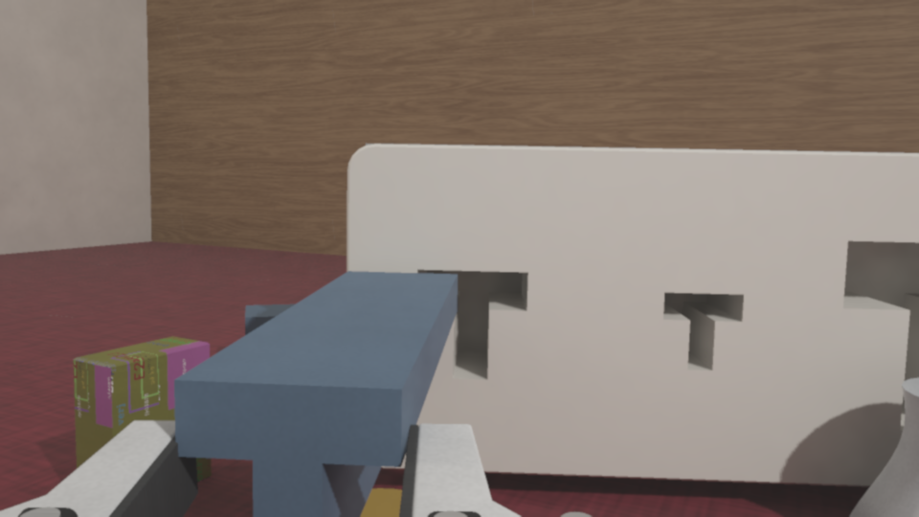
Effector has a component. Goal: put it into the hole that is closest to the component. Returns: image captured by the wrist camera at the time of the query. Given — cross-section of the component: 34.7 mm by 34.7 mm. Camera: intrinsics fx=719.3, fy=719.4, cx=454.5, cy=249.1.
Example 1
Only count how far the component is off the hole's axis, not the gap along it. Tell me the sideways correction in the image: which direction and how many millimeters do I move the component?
Right, 22.0 mm

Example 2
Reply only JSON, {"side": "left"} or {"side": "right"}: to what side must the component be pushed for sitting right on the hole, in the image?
{"side": "right"}

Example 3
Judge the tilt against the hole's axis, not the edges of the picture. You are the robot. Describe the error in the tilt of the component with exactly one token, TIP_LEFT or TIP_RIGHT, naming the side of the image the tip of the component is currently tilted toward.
TIP_RIGHT

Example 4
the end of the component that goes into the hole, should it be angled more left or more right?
left

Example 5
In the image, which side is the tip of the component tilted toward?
Right
